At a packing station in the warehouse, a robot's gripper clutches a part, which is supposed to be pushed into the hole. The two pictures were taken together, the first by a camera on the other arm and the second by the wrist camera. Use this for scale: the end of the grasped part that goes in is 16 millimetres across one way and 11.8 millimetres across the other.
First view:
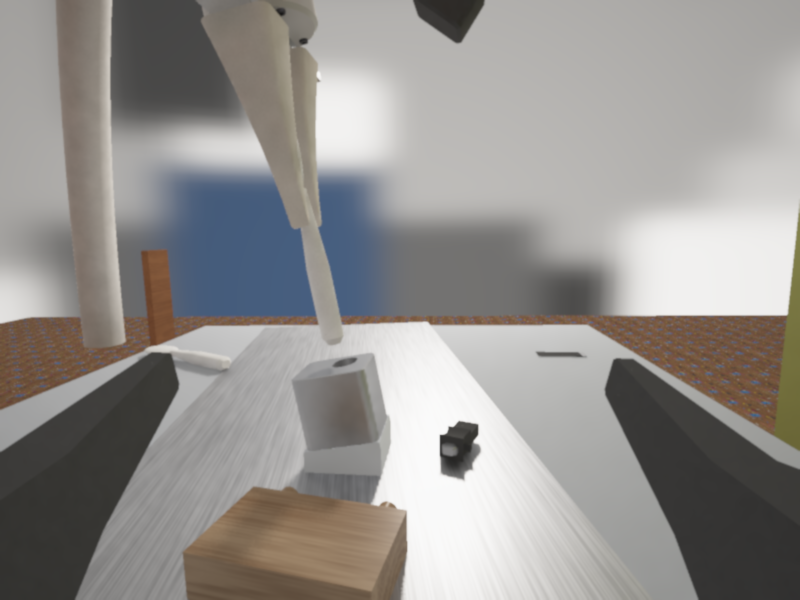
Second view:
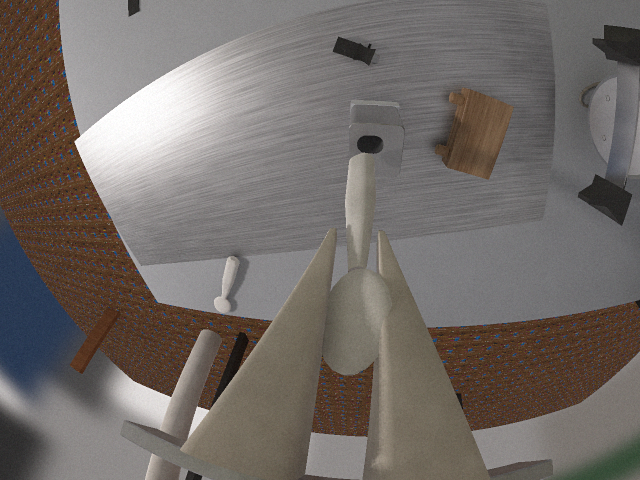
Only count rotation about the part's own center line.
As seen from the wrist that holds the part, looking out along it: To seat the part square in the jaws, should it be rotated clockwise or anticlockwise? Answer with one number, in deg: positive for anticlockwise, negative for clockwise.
-27.6
